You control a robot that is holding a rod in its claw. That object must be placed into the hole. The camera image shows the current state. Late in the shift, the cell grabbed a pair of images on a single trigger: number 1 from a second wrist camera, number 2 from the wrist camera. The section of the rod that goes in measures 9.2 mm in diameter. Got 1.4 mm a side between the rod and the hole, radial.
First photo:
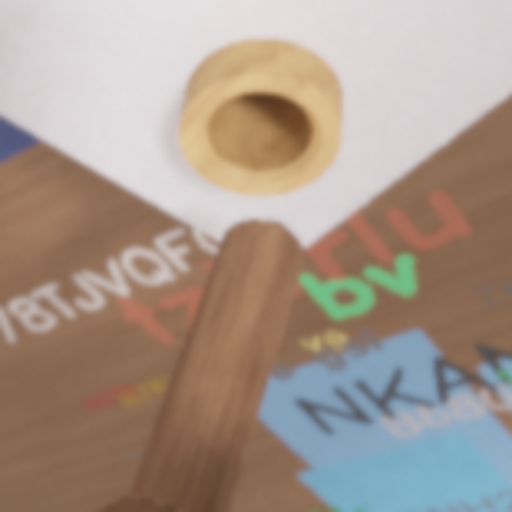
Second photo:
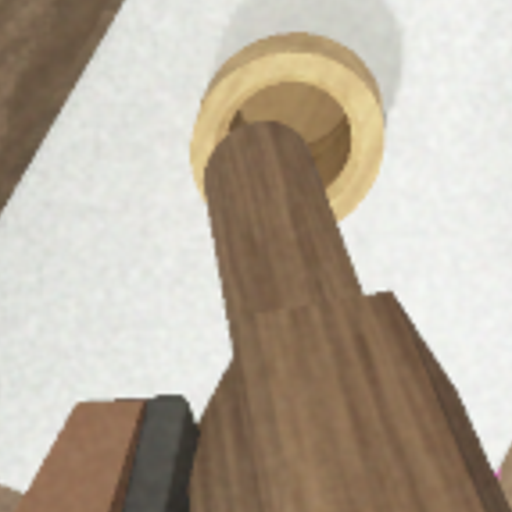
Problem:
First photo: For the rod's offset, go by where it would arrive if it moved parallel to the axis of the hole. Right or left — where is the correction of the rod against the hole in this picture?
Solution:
Left
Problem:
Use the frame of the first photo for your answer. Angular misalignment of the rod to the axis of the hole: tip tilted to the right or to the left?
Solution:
Right
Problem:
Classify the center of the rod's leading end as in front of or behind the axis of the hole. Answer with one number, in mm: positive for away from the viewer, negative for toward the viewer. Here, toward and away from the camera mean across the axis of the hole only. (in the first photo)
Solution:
3.4
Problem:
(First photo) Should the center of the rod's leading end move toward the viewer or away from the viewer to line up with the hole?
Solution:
Toward
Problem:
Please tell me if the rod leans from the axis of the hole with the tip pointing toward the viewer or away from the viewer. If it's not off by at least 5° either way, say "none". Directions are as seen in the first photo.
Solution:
none
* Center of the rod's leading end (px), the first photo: (265, 241)
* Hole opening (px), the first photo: (259, 138)
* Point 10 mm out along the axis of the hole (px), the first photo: (253, 202)
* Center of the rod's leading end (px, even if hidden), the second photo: (257, 168)
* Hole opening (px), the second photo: (288, 146)
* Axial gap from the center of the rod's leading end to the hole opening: 12.5 mm
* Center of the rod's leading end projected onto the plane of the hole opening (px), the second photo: (266, 115)
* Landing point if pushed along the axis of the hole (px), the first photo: (272, 161)
